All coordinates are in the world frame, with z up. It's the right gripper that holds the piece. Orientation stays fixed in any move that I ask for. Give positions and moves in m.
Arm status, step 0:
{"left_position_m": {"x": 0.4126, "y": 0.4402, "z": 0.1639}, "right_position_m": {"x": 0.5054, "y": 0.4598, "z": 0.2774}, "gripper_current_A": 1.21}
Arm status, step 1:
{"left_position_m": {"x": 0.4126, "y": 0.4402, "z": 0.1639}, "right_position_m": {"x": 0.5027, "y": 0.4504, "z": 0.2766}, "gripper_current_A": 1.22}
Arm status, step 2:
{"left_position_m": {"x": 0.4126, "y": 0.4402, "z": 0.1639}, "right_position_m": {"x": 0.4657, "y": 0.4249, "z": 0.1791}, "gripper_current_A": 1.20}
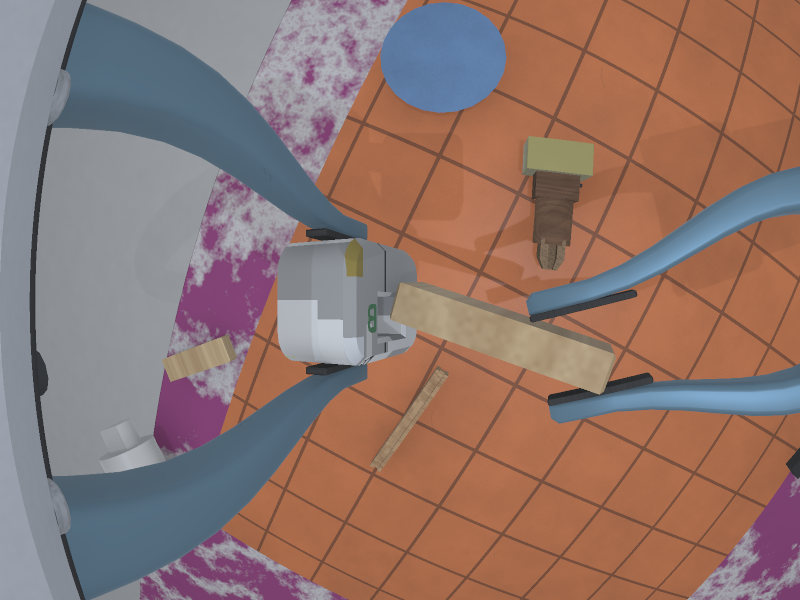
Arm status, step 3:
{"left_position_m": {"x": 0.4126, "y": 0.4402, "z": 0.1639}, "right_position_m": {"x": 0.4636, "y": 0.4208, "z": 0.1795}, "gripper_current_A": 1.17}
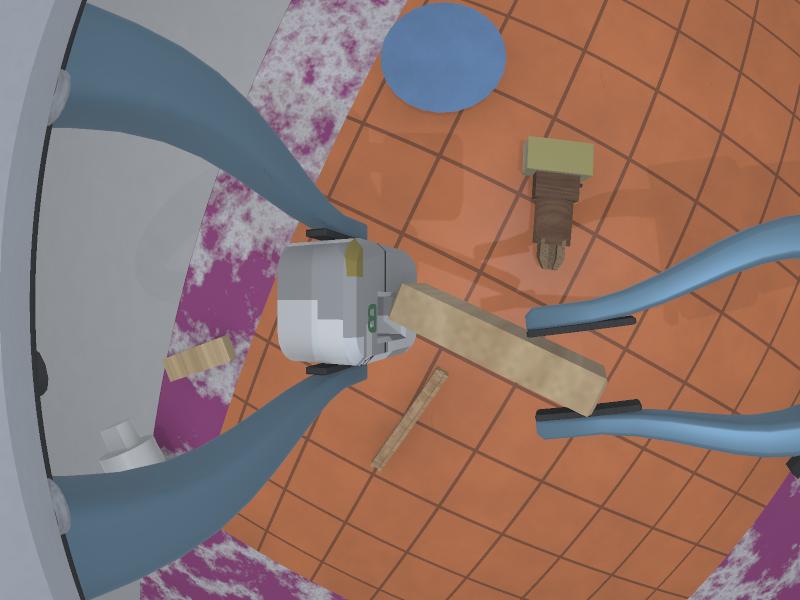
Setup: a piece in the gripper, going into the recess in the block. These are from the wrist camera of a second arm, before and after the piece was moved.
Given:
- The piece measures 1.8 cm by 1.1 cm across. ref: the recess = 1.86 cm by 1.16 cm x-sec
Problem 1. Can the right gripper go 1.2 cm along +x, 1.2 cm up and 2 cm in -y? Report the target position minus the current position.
{"x": 0.0120, "y": -0.0200, "z": 0.0120}
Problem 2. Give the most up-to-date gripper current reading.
1.17 A
